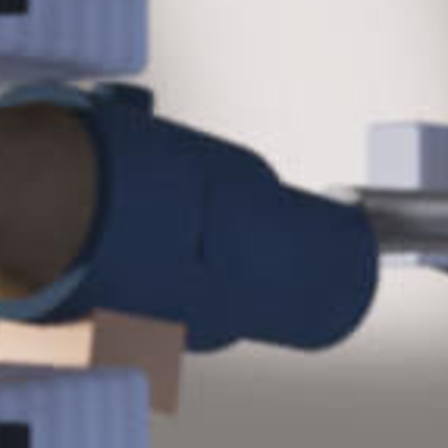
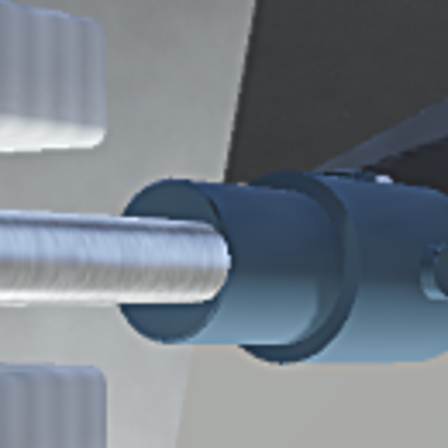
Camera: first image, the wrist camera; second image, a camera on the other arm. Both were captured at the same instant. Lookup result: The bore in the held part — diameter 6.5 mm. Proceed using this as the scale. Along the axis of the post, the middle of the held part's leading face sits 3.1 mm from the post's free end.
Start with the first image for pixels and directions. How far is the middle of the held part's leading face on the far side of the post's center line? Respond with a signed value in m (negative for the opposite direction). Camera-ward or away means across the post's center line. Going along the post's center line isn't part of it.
-0.0001
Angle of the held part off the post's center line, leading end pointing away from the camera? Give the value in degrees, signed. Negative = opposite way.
-2
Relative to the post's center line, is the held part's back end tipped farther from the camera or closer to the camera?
farther
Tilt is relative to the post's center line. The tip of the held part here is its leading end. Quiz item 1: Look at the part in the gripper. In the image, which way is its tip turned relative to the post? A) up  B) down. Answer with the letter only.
B
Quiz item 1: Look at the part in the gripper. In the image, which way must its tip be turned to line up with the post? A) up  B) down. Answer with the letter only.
A
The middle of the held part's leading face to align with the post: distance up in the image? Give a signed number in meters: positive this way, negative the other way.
0.0047
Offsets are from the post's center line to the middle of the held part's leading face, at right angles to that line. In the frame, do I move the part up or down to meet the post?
up
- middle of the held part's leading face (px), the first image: (317, 274)
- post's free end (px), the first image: (336, 219)
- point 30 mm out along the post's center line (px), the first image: (95, 214)
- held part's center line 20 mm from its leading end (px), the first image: (158, 234)
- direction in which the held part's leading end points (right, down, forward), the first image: [0.64, 0.16, 0.75]
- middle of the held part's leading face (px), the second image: (165, 261)
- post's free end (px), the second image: (194, 261)
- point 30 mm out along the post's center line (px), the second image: (373, 265)
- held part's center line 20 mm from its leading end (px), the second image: (322, 269)
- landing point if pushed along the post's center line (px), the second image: (142, 260)
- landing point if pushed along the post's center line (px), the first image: (337, 274)
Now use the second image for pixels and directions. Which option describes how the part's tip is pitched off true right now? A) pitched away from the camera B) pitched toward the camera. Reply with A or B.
A
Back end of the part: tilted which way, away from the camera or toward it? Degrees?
Toward the camera, 10°
